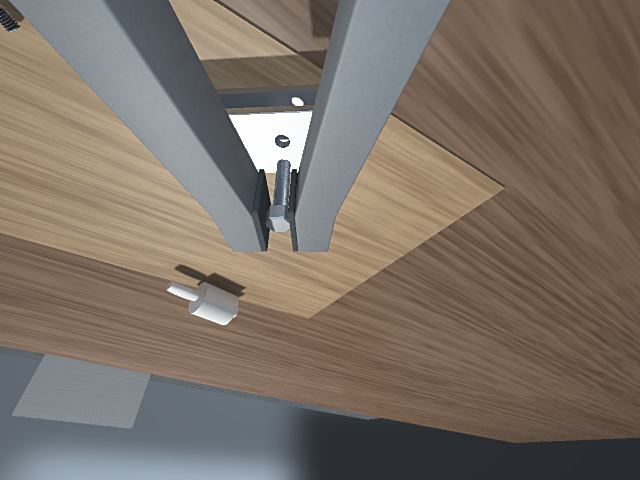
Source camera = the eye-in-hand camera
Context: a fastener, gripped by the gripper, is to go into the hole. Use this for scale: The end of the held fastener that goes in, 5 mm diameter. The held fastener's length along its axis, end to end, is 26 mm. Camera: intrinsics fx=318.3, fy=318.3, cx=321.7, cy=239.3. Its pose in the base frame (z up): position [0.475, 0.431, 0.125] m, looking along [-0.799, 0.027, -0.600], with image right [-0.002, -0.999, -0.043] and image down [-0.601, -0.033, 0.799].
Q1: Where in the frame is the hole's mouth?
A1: (282, 141)
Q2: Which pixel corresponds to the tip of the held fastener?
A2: (283, 163)
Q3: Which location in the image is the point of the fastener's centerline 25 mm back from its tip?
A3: (279, 222)
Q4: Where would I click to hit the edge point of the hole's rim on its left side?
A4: (274, 139)
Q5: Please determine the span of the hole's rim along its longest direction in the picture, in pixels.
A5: 16 px
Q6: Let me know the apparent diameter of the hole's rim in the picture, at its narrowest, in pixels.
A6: 13 px
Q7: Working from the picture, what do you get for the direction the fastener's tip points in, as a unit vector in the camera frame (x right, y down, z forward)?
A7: [0.00, -0.85, 0.53]
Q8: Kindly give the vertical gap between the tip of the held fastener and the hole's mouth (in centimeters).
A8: 1.9 cm
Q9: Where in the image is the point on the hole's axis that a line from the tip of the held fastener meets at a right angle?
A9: (276, 173)
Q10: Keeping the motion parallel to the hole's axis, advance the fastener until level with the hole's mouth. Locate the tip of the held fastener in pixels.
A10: (289, 131)
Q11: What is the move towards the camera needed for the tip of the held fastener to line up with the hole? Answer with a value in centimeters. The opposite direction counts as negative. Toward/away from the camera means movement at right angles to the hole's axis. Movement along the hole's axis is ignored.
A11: -0.5
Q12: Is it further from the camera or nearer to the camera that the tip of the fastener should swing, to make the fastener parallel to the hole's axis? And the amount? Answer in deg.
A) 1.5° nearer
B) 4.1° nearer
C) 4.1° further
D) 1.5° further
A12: C
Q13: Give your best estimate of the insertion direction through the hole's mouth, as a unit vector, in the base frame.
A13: [0.00, 0.00, -1.00]
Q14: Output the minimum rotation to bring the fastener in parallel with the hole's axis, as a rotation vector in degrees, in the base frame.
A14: [-3, 5, 0]
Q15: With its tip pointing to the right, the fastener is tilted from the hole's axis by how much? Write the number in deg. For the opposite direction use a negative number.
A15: -3.7
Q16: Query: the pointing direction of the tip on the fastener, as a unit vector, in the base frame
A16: [0.09, 0.05, -1.00]
